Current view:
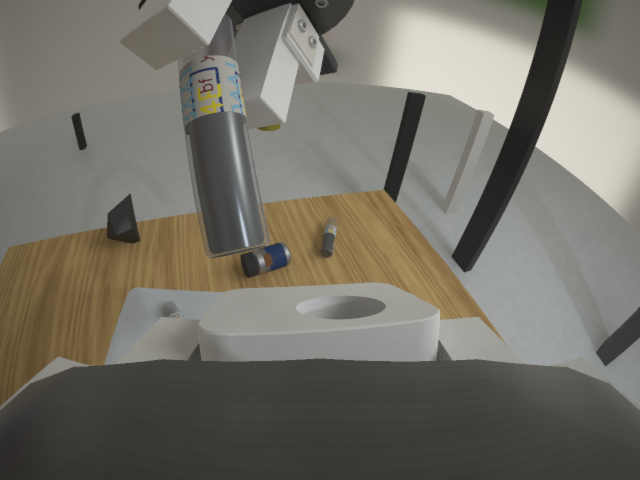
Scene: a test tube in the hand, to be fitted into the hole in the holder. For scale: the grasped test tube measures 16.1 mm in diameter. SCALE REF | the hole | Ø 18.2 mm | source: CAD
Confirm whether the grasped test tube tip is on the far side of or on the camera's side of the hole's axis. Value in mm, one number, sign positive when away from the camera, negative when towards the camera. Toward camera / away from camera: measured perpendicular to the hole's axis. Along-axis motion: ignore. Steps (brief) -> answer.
Leading end at [238, 251], hole at [340, 305]
Gap along the axis ≈ 10.6 mm
Pushed straight in, it lands at [241, 295]
Its miss has a component of 14.7 px away from the camera
Scale that way ≈ 1.07 px/mm
Offset = 14.7 / 1.07 = 13.7 mm
So: 13.7
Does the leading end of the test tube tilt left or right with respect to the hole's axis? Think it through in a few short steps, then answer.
Leading end at [238, 251]
50 mm back along its center line: [208, 66]
If it were straight, that would be at [241, 60]
The difference has a component of 33.6 px left
At about 3.68 px/mm, that's 33.6 / 3.68 = 9.1 mm
Its rear end leans asin(9.1 / 50) = 10° that way, so its leading end points right
So: right
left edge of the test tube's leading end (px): [210, 257]
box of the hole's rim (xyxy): [296, 295, 385, 319]
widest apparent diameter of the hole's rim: 90 px
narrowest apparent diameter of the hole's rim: 24 px
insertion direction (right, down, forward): [0.02, 1.00, 0.05]
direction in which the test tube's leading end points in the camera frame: [0.21, 0.98, 0.06]
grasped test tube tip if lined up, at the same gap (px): [340, 254]
